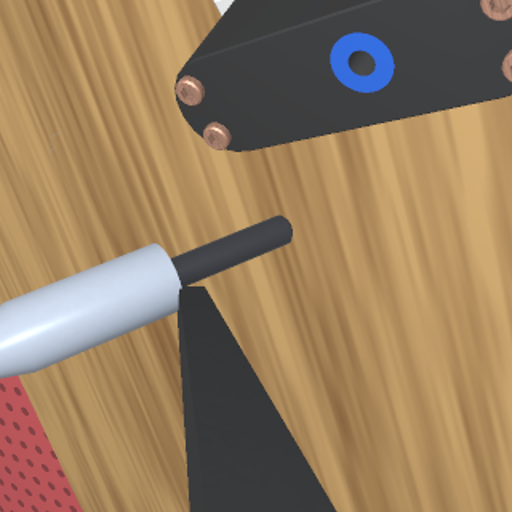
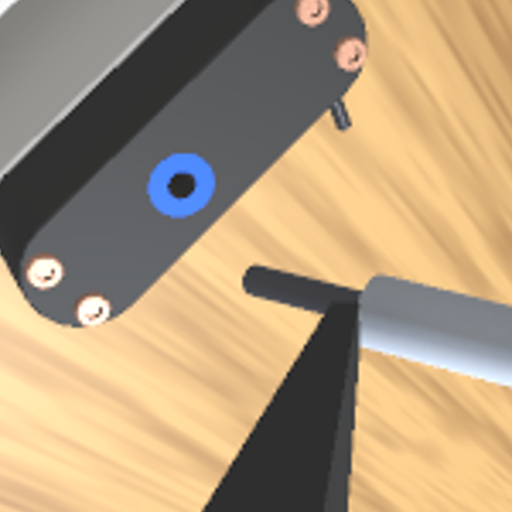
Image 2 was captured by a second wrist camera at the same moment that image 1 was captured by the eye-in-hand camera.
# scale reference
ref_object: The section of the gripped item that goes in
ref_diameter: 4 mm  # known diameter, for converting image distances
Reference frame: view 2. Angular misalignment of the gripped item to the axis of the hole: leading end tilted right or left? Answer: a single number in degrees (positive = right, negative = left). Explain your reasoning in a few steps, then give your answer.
Leading end at (248,278)
30 mm back along its center line: (463,333)
If it were straight, that would be at (350,389)
The difference has a component of 138.8 px right
At about 8.28 px/mm, that's 138.8 / 8.28 = 16.8 mm
Its tail end leans asin(16.8 / 30) = 34° that way, so its leading end points left
Final answer: -34
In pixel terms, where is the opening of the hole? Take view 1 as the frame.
(361,63)
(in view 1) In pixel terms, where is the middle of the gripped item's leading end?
(286,227)
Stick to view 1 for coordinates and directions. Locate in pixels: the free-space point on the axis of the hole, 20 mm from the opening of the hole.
(310,147)
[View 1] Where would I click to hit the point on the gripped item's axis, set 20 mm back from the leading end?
(152,283)
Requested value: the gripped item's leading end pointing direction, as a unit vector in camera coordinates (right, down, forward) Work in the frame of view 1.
[0.88, -0.39, 0.26]
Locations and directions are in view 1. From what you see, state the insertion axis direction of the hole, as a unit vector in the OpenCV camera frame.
[0.46, -0.76, 0.45]
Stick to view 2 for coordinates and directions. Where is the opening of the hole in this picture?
(181,185)
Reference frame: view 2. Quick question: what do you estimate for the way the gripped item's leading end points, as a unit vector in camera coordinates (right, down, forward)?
[-0.90, -0.21, 0.38]
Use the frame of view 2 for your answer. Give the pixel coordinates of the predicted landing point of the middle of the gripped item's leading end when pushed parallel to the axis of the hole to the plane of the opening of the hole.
(162,186)
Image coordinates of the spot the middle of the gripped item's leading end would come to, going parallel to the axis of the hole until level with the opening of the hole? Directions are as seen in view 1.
(378,72)
